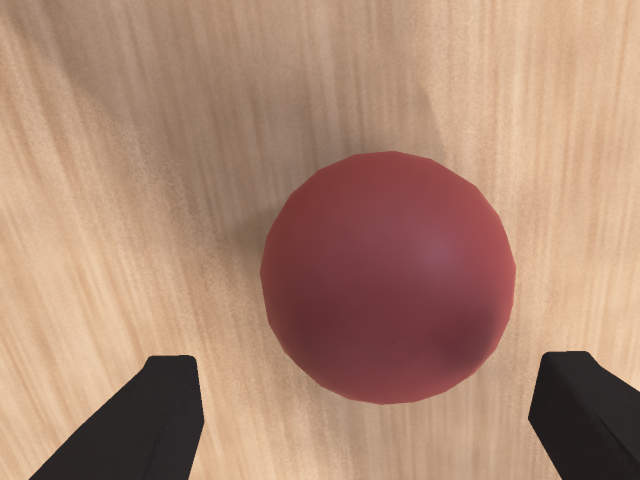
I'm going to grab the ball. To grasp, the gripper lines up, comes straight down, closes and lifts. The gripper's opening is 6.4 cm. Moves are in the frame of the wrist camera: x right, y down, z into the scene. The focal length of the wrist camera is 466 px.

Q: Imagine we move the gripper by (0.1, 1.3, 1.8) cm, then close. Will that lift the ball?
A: No

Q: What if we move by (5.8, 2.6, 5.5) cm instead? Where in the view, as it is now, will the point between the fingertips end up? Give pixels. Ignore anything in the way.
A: (535, 417)

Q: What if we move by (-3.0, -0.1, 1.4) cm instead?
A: (227, 366)
